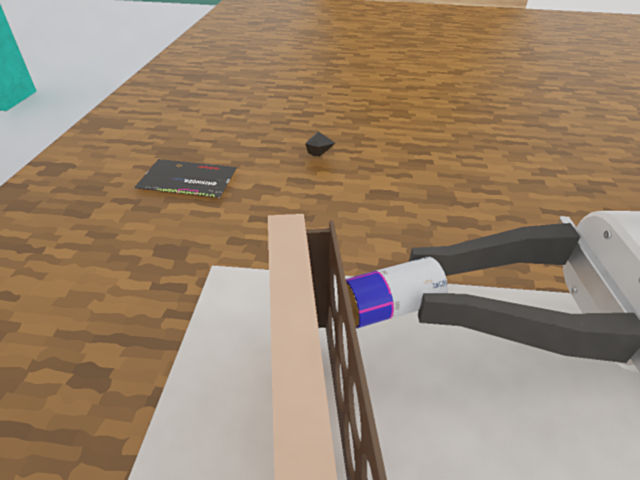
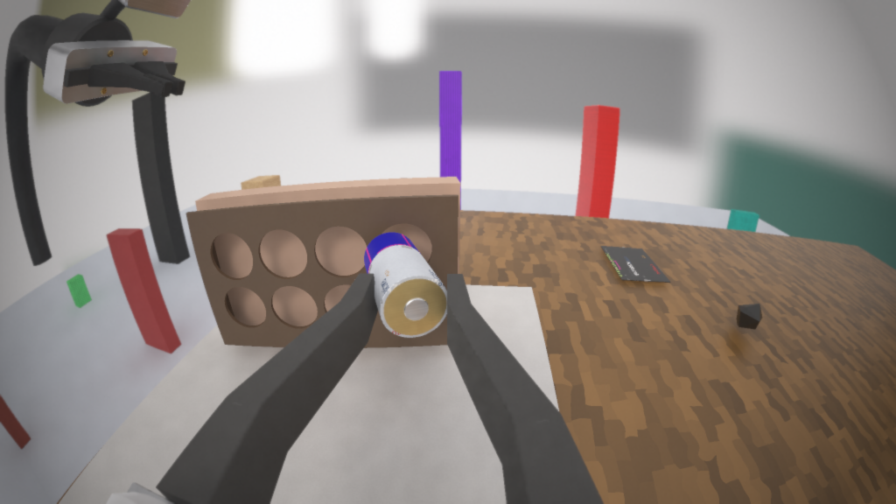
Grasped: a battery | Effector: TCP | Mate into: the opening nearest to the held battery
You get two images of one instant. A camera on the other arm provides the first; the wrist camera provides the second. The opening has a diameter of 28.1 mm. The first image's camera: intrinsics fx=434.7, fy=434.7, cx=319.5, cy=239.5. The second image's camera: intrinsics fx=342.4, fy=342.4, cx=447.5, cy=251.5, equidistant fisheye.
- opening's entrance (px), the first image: (338, 293)
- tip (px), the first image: (349, 304)
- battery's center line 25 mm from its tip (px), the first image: (393, 291)
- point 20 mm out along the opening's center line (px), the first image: (375, 290)
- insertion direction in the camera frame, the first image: [-0.99, 0.05, -0.09]
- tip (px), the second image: (390, 257)
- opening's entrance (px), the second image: (404, 250)
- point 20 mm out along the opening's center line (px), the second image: (403, 267)
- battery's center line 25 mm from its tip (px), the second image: (401, 279)
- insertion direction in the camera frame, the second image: [-0.10, -0.39, 0.92]
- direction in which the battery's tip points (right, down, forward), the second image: [-0.33, -0.35, 0.88]
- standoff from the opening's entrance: 5.0 mm
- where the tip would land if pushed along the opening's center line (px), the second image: (390, 253)
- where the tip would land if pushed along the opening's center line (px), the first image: (339, 304)

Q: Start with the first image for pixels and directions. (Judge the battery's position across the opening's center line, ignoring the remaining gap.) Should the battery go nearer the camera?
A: No

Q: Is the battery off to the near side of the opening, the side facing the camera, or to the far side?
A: near

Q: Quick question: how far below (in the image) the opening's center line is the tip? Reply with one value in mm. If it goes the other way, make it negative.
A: 6.0

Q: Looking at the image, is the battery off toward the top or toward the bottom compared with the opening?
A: It's off toward the bottom of the image.

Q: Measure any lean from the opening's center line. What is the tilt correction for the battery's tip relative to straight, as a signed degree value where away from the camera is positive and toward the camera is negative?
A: +8°

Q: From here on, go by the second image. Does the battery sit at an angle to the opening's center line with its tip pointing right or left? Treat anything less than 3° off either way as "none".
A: left
